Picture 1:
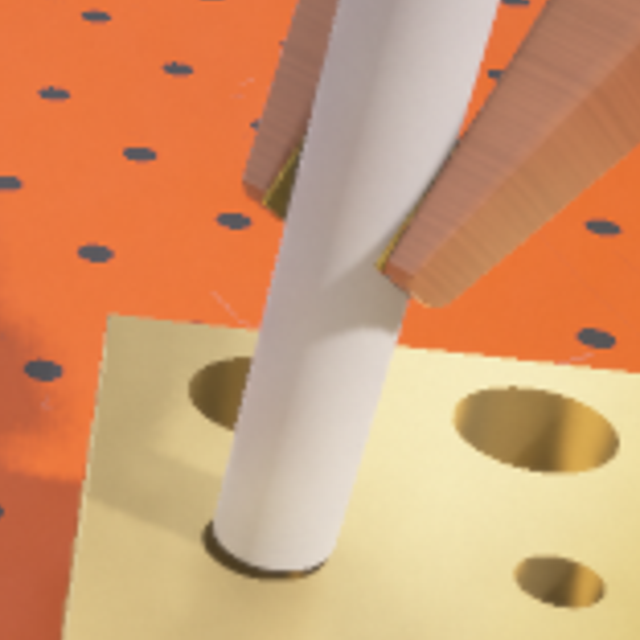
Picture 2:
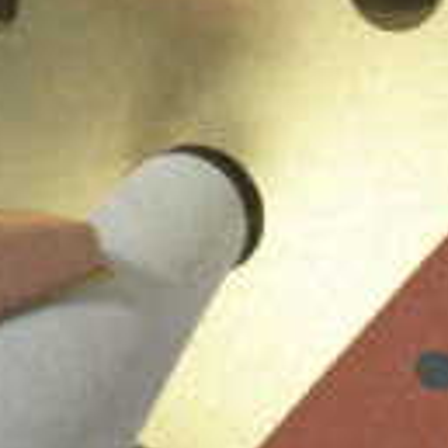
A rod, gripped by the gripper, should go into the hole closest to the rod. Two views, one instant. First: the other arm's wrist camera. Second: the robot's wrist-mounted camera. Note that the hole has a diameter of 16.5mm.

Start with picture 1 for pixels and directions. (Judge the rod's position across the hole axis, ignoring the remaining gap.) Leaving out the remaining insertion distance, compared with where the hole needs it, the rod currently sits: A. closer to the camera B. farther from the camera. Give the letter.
B
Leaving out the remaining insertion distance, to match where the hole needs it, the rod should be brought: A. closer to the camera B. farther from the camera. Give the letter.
A
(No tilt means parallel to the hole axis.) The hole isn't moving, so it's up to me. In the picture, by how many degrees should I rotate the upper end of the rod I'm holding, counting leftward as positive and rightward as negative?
2°
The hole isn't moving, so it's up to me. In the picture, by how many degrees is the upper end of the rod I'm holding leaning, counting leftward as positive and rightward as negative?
-2°
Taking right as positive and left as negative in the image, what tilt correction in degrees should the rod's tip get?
2°
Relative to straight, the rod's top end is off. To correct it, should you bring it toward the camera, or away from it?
away
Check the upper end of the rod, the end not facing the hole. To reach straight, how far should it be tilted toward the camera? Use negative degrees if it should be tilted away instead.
-4°
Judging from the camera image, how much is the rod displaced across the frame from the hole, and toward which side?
0.8 mm toward the right
